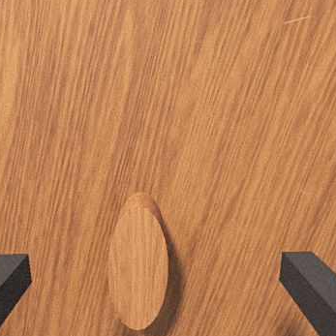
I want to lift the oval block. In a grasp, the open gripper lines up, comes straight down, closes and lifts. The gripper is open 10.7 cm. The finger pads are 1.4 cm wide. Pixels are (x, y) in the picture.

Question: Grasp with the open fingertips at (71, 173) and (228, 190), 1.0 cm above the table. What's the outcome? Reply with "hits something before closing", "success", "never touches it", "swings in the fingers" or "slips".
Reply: never touches it
